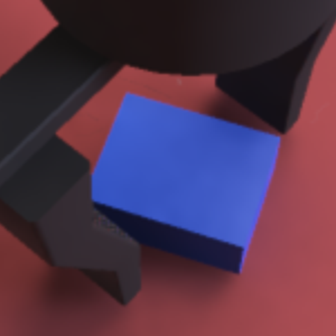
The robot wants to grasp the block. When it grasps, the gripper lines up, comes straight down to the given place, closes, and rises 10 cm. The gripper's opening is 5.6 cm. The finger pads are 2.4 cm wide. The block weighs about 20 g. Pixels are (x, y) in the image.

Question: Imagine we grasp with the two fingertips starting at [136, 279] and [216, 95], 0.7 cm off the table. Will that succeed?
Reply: Yes
